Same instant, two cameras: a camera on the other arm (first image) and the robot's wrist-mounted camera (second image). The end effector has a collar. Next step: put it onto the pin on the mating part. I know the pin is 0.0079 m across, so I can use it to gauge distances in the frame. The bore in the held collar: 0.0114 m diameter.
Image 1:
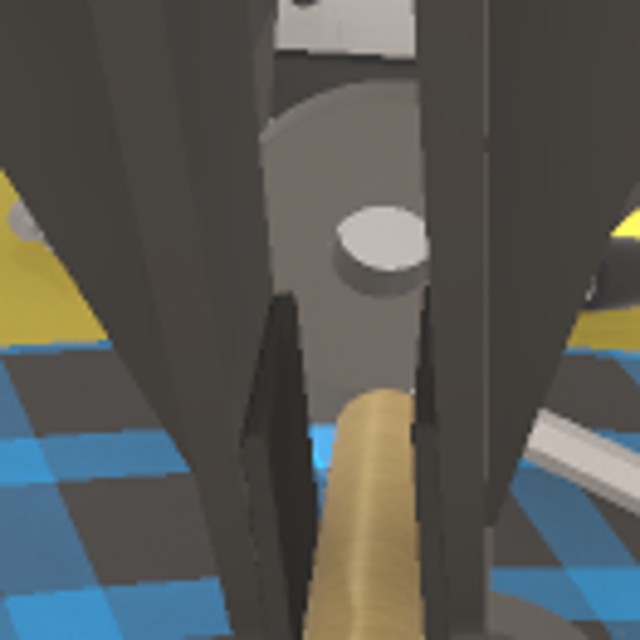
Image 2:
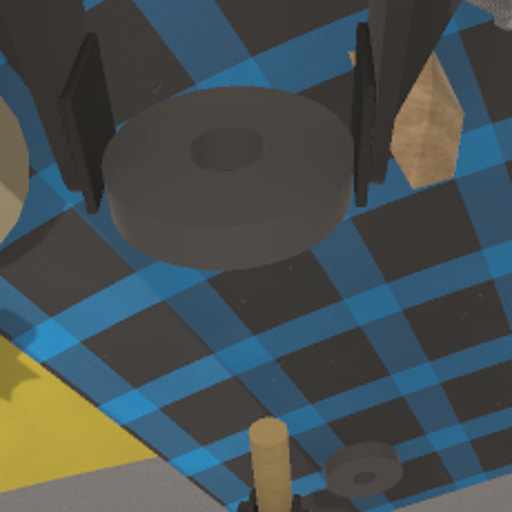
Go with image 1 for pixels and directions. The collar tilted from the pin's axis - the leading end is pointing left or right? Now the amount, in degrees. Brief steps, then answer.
Leading end at [383, 252]
10 mm back along its center line: [391, 220]
If it were straight, that would be at [386, 230]
The difference has a component of 3.0 px right
At about 9.07 px/mm, that's 3.0 / 9.07 = 0.3 mm
Its rear end leans asin(0.3 / 10) = 2° that way, so its leading end points left
Answer: Left, 2 degrees

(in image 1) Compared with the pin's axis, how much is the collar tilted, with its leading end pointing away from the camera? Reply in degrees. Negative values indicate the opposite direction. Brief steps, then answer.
Leading end at [383, 252]
10 mm back along its center line: [391, 220]
If it were straight, that would be at [386, 230]
The difference has a component of 10.3 px closer to the camera
At about 8.06 px/mm, that's 10.3 / 8.06 = 1.3 mm
Its rear end leans asin(1.3 / 10) = 7° that way, so its leading end points farther from the camera
Answer: 7
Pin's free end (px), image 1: [384, 433]
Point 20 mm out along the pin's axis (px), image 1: [392, 357]
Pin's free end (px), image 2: [268, 431]
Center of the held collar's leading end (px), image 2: [230, 191]
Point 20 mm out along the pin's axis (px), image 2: [261, 360]
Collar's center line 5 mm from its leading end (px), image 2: [228, 166]
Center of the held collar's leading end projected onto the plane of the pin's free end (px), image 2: [257, 432]
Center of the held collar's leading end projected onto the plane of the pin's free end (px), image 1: [357, 431]

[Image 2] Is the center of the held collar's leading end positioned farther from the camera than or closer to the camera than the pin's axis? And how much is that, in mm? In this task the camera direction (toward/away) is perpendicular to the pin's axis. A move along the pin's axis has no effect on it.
Farther, 0.2 mm
